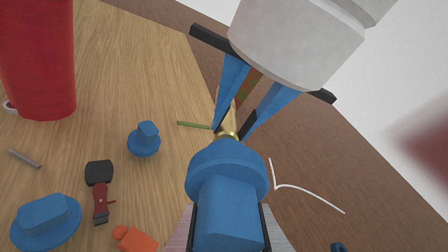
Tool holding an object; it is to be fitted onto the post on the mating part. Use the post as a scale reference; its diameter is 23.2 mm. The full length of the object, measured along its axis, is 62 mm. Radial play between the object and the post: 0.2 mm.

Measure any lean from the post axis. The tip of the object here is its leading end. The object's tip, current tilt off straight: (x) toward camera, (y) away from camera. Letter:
x
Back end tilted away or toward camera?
away
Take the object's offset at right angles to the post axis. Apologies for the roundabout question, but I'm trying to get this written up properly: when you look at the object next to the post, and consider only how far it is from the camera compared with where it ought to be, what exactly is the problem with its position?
It's too close to the camera
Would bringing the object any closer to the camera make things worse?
Yes
